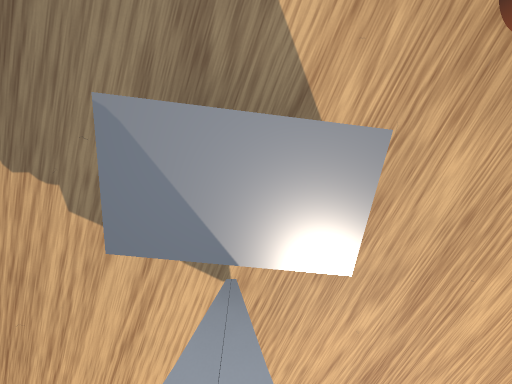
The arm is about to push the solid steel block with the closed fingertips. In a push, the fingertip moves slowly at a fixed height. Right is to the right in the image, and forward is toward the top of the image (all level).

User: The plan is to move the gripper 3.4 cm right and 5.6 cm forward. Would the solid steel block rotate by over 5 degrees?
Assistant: Yes

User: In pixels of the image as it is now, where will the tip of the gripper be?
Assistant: [302, 183]

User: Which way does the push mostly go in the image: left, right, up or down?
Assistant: up

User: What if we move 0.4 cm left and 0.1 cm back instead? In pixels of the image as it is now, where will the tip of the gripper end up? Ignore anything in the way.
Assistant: [225, 289]

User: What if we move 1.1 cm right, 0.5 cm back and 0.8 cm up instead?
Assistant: [253, 305]

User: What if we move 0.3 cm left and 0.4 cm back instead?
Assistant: [227, 294]

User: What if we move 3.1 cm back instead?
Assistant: [233, 332]

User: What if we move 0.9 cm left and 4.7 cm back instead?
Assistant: [219, 355]
